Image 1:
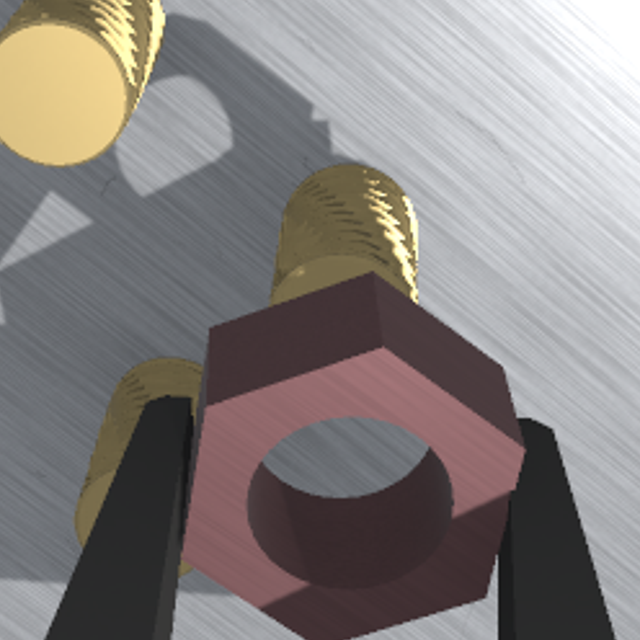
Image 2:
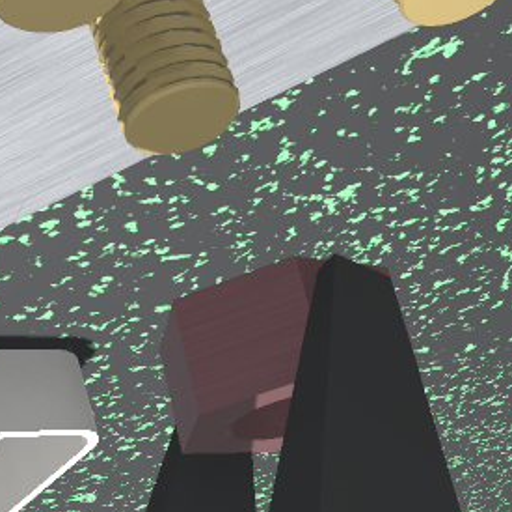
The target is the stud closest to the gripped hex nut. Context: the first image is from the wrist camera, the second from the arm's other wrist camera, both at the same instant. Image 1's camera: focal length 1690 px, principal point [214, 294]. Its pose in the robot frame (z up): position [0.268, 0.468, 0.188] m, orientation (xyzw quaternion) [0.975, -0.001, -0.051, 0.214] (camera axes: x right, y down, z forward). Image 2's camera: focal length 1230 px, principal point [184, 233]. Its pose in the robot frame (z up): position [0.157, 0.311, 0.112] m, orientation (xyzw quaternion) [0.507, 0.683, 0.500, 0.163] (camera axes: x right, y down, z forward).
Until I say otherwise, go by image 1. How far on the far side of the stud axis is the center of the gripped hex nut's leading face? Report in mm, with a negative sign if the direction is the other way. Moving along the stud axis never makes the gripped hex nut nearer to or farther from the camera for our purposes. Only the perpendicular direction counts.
-3.6
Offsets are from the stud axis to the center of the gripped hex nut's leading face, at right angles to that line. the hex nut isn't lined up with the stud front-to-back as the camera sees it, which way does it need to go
back, away from the camera
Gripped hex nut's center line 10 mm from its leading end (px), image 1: [347, 481]
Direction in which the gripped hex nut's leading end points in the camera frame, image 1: [0.02, -0.45, 0.89]
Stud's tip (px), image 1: [341, 324]
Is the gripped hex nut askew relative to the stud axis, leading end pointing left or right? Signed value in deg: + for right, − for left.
-5
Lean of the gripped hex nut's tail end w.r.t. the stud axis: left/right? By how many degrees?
5 deg right
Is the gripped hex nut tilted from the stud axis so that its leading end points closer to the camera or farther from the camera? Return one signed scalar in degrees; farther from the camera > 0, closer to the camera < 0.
-2
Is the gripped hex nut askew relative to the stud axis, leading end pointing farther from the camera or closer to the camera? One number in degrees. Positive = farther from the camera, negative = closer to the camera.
-2
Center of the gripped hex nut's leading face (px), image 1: [341, 418]
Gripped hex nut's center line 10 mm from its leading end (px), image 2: [290, 386]
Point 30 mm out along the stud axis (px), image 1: [330, 473]
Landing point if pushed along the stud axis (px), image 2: [204, 126]
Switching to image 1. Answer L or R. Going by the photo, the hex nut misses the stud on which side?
R
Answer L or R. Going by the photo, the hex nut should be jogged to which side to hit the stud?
L
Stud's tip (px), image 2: [183, 122]
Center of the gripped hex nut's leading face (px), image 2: [269, 307]
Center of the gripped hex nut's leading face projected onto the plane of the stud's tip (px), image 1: [350, 293]
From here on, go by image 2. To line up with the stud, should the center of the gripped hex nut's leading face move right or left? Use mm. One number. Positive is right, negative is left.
-2.3
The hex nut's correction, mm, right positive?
-2.3 mm
